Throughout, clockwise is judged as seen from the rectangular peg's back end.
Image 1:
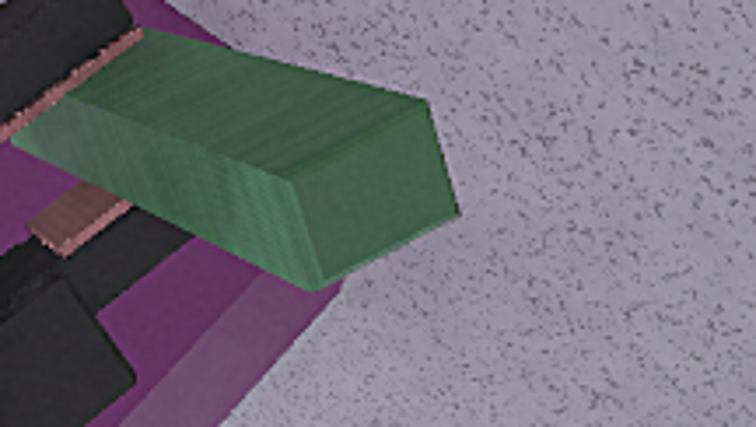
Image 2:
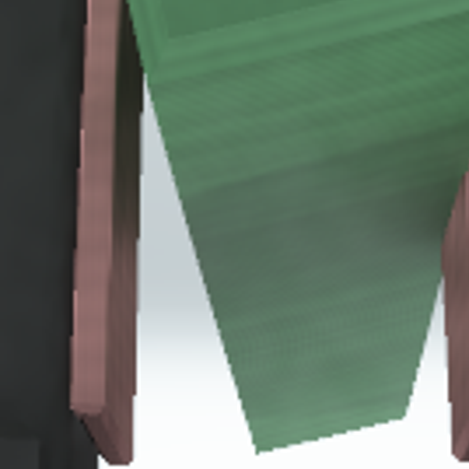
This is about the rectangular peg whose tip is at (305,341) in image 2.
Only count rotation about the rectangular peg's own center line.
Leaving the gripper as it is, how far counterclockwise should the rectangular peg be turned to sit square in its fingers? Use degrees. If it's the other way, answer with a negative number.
-13
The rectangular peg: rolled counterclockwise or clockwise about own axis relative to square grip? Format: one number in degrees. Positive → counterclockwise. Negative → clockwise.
13
